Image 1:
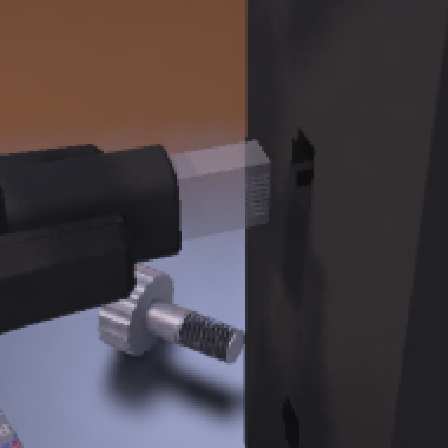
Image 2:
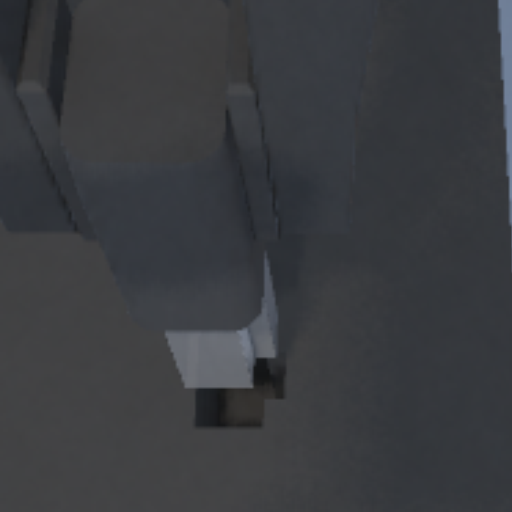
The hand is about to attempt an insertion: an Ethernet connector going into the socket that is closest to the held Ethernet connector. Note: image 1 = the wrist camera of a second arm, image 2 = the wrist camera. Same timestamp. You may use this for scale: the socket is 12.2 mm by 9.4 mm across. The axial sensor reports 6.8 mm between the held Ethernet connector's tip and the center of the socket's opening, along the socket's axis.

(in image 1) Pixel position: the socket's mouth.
(304, 169)
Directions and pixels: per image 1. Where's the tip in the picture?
(264, 181)
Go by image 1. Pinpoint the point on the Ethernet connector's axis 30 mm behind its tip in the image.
(72, 217)
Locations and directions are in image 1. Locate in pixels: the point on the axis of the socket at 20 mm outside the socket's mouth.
(183, 191)
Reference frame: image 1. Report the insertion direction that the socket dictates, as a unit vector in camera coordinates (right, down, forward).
[0.94, -0.15, 0.32]
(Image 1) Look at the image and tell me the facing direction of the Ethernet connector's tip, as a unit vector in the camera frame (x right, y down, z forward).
[0.94, -0.15, 0.32]
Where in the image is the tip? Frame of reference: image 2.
(222, 337)
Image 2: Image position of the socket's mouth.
(230, 375)
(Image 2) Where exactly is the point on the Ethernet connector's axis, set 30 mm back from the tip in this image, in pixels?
(169, 153)
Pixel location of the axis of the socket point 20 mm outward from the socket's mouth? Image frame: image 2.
(202, 277)
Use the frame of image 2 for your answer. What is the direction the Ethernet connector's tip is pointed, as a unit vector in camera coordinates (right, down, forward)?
[-0.04, 0.35, 0.93]
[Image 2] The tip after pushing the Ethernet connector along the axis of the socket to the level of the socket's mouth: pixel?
(231, 367)
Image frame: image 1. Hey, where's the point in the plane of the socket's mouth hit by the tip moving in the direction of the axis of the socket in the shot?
(304, 173)
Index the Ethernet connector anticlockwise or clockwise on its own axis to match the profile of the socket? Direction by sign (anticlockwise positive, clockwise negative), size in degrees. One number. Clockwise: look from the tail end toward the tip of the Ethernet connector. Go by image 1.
+0.3
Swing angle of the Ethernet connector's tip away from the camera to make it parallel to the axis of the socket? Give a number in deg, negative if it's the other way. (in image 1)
0.0
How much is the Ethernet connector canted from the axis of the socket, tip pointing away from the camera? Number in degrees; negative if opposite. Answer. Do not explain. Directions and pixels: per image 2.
0.0
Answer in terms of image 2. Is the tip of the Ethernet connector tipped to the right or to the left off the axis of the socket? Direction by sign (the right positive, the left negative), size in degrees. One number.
0.0
